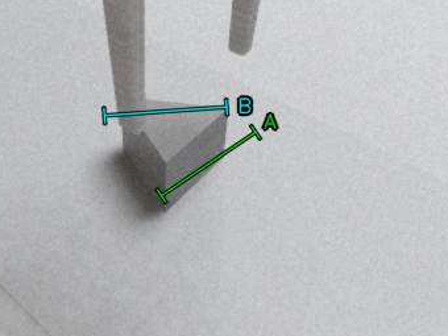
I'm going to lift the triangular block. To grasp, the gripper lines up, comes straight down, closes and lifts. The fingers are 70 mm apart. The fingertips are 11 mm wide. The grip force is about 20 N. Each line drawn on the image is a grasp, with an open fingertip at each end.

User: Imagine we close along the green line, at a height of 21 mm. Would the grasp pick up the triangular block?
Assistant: No
